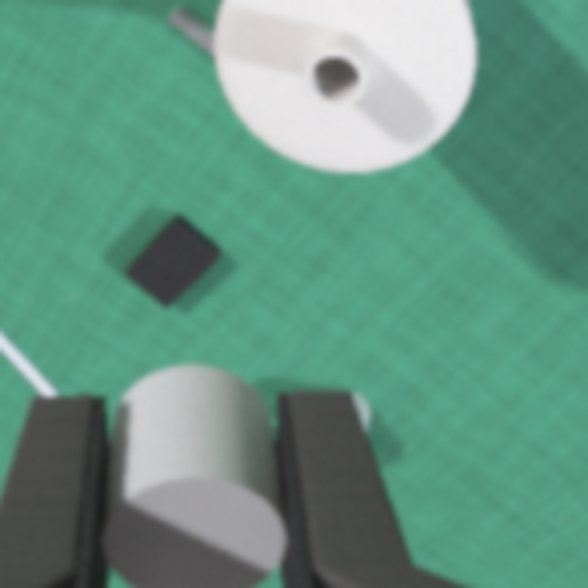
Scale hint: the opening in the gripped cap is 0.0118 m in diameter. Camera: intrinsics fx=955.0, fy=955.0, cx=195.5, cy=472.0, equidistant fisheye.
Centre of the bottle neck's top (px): (335, 79)
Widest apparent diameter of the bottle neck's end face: 62 px
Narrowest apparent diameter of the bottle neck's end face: 57 px
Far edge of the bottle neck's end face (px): (325, 105)
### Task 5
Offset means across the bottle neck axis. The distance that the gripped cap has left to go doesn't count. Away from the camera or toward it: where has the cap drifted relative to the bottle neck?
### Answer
Away from it
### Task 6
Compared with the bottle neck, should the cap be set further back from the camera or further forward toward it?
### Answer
Further forward
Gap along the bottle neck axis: 74.2 mm
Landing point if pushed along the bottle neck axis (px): (291, 161)
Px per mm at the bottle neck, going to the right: 6.2
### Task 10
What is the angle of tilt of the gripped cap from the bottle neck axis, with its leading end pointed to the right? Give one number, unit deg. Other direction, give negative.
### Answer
-13
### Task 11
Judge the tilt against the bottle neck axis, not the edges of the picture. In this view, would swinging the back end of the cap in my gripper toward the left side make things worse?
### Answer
No
